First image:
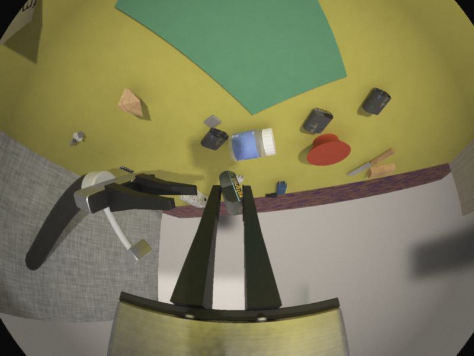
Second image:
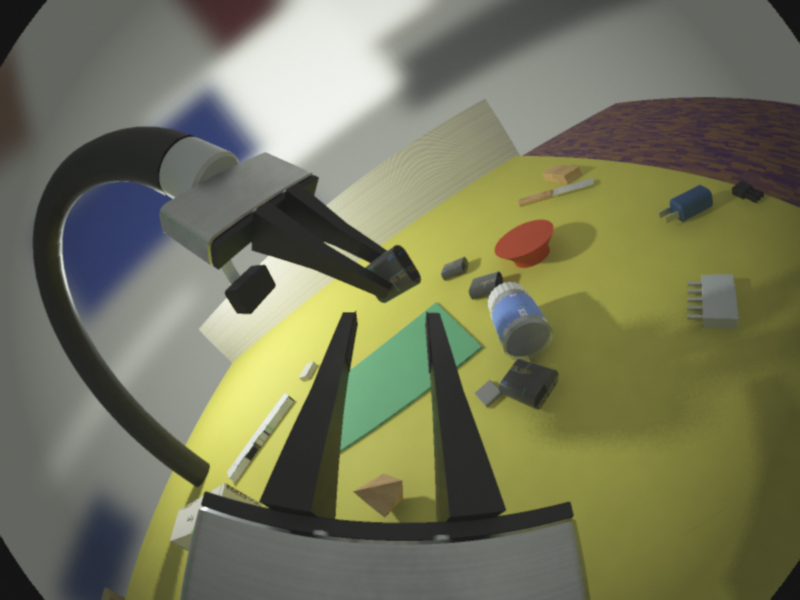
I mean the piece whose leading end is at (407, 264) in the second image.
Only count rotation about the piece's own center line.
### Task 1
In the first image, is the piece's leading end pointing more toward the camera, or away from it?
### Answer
Away
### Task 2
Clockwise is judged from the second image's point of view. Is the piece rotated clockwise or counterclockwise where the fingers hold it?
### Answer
Clockwise
